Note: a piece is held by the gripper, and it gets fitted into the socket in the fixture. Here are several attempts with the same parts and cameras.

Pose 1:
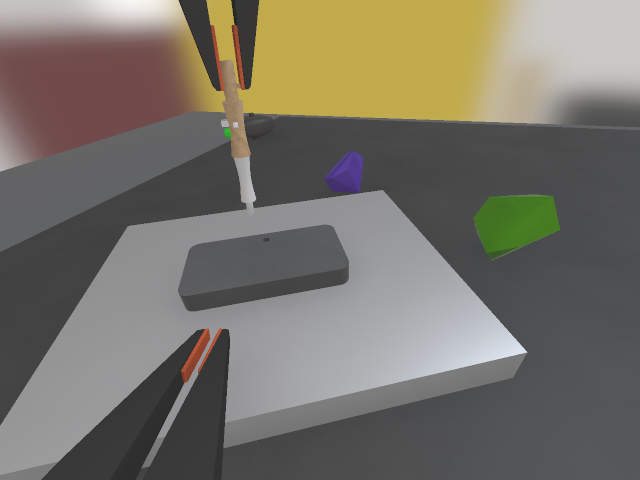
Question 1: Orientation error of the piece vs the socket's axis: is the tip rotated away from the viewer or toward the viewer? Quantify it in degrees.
1.0° away
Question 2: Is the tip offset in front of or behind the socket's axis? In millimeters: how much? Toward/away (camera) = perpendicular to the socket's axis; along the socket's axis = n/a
1.6 mm behind
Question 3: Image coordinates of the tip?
(251, 214)
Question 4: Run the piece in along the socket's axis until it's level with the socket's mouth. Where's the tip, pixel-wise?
(256, 240)
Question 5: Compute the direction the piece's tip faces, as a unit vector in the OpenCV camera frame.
[0.01, 0.82, 0.57]
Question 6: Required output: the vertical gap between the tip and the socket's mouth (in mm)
18.7

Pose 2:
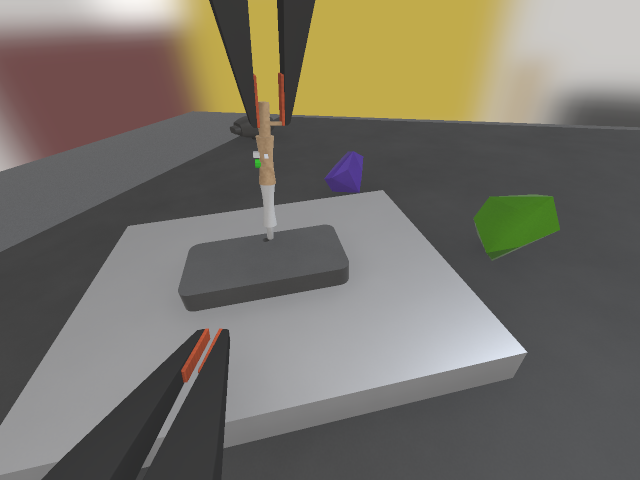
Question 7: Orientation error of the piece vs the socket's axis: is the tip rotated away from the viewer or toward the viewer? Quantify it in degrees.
5.7° toward
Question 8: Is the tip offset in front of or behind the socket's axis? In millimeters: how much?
0.2 mm behind
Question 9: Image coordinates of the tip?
(270, 238)
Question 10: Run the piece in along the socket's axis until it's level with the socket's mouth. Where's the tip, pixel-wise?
(270, 238)
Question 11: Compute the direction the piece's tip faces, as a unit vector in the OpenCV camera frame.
[-0.03, 0.88, 0.47]
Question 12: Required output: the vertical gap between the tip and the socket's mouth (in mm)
0.4

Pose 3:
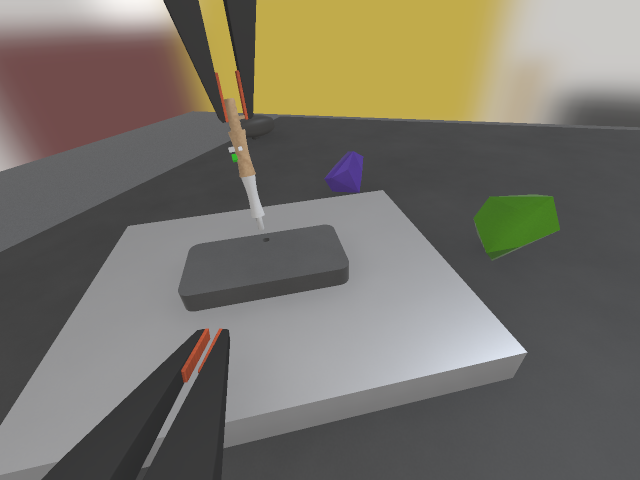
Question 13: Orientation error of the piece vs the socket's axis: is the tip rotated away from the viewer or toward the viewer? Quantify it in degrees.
12.1° toward
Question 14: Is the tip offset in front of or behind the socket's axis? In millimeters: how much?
10.3 mm behind
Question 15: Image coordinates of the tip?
(261, 229)
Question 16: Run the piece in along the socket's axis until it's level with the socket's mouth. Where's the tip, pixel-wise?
(262, 231)
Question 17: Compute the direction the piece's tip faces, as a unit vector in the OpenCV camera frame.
[0.15, 0.90, 0.40]
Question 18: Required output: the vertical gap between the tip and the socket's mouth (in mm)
1.6

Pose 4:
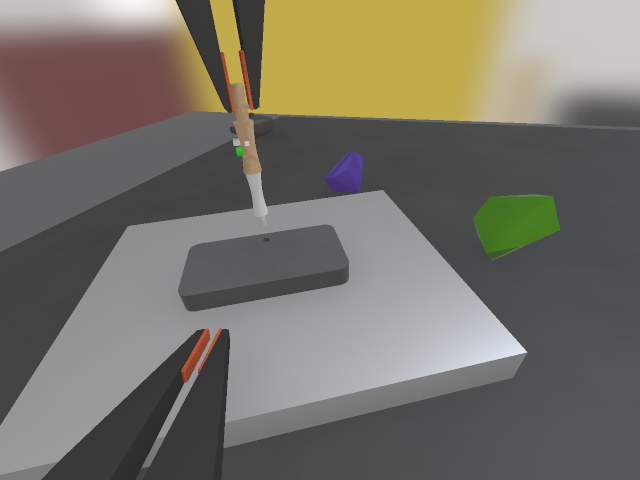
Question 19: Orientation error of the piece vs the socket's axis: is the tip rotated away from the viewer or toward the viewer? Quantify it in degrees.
0.0°
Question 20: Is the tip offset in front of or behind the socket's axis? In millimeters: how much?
0.0 mm
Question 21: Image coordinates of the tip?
(263, 226)
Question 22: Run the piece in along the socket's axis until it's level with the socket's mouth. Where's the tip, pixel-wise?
(266, 239)
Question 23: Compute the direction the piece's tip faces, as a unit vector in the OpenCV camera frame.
[0.05, 0.82, 0.57]
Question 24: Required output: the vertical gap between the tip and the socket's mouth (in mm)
9.5

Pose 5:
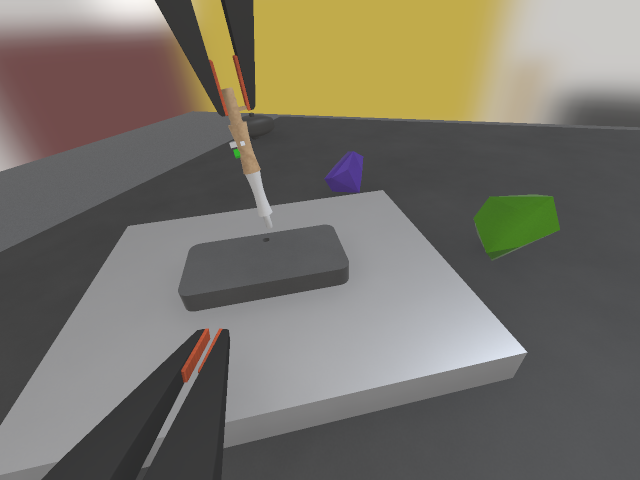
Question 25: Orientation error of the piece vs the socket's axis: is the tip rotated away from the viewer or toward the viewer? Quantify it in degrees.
8.4° toward
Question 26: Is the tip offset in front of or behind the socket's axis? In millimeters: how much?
0.4 mm behind
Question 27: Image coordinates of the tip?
(269, 227)
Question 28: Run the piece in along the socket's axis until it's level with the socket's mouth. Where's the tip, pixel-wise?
(271, 238)
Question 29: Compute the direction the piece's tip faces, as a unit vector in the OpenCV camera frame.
[0.20, 0.86, 0.46]
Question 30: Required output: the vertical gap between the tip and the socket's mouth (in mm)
7.9

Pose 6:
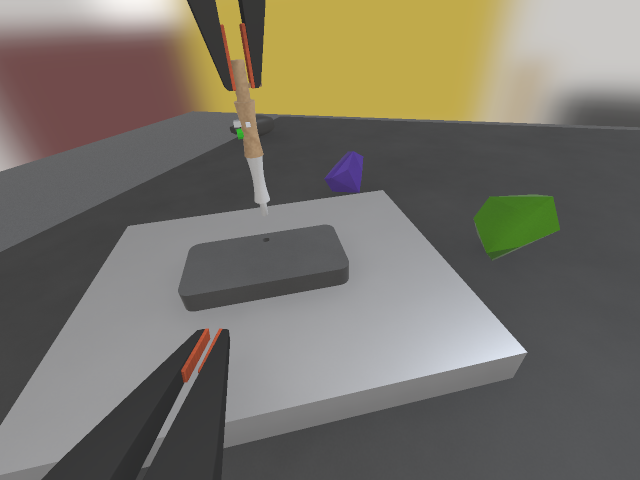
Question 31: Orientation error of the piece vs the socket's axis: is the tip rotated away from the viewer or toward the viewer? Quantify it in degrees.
0.0°
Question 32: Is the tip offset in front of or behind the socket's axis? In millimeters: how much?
2.4 mm in front
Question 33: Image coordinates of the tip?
(265, 214)
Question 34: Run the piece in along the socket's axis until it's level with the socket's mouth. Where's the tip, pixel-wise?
(269, 241)
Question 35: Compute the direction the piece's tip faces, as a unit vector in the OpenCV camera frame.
[0.05, 0.82, 0.57]
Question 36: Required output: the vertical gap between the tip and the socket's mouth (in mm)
18.7

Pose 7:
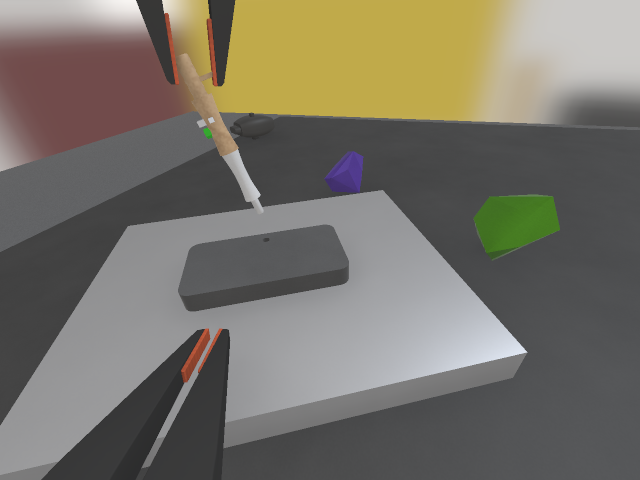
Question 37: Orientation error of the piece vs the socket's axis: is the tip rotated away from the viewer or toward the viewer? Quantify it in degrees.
5.5° toward
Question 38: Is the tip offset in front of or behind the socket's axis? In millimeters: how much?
10.0 mm in front
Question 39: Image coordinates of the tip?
(260, 212)
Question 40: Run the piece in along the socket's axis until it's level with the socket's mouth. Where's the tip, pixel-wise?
(267, 248)
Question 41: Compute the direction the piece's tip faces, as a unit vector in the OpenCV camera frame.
[0.33, 0.79, 0.52]
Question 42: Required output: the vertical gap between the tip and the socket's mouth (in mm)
24.6
